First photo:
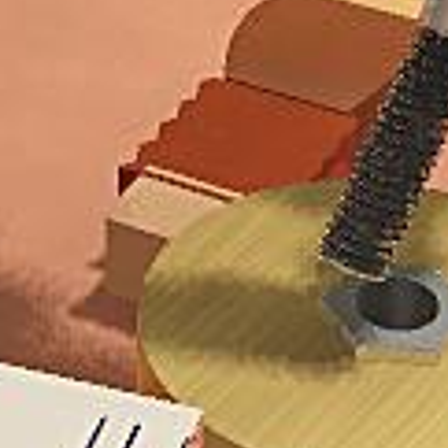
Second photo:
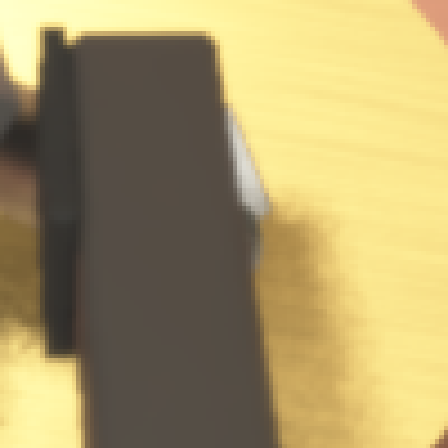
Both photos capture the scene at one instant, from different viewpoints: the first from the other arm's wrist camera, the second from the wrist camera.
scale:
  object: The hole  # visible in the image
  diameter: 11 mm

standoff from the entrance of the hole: 7 mm
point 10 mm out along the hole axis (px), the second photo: (173, 180)
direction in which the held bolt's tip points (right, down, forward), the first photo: [-0.35, 0.87, 0.35]
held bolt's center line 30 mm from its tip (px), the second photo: (56, 169)
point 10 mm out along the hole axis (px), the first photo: (405, 242)
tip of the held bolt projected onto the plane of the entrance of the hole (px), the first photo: (344, 308)
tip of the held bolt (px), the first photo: (349, 266)
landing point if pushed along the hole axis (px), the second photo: (206, 252)
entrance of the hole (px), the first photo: (397, 303)
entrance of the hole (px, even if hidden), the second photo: (163, 189)

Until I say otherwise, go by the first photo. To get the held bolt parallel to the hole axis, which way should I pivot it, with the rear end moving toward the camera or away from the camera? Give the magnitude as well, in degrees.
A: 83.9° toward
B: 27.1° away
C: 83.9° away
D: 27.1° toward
D

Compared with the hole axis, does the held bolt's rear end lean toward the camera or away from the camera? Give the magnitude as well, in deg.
away, 27.1°

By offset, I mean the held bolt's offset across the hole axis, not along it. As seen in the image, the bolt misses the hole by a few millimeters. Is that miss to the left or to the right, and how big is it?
To the left, 7 mm

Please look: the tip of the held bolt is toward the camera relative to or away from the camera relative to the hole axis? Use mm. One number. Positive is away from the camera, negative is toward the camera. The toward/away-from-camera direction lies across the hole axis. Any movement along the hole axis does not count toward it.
-2

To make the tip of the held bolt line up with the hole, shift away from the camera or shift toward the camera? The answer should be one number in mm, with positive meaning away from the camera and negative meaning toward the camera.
2
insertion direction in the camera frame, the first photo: [0.02, 0.70, 0.71]

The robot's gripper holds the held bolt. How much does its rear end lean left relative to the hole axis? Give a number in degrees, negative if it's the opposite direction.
-17.0

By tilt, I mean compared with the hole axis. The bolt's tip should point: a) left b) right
b
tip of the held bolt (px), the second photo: (214, 247)

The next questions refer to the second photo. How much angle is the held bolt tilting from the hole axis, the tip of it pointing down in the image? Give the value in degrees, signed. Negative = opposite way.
8.9

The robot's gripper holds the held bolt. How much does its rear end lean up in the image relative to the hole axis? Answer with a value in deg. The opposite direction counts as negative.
8.9
